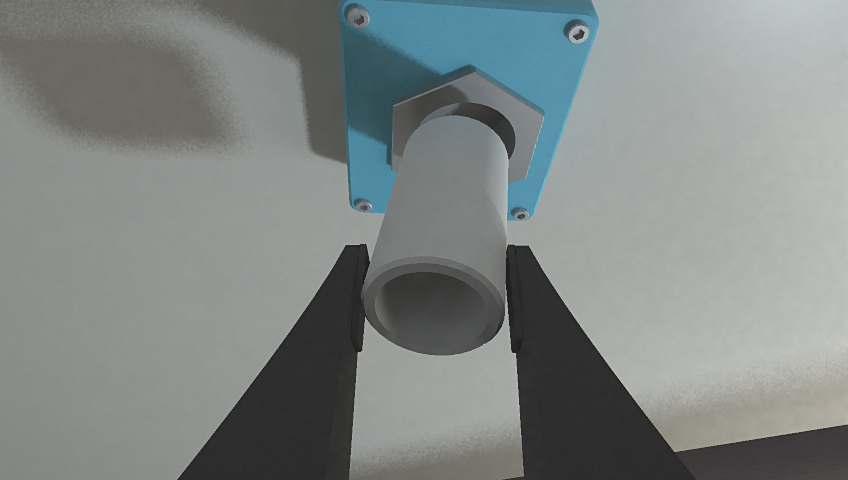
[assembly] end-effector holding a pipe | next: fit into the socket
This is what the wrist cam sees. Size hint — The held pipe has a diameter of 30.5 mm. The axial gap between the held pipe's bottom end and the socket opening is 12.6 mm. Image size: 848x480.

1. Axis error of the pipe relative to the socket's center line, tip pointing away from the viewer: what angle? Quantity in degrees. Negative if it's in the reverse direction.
10.2
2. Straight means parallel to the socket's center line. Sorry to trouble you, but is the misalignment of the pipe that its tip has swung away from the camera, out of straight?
Yes
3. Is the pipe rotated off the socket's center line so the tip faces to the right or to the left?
Right
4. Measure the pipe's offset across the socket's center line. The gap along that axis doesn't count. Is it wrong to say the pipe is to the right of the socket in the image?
Yes
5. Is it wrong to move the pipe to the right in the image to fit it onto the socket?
No
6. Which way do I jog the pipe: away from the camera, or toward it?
away
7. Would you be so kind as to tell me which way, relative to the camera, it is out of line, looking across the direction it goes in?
Toward the camera
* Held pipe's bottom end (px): [455, 163]
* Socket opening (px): [463, 145]
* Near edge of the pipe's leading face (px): [453, 115]
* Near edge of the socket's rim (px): [462, 102]
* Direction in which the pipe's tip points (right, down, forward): [0.13, -0.65, 0.75]
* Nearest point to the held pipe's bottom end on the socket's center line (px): [465, 173]
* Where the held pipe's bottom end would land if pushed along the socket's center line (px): [454, 135]
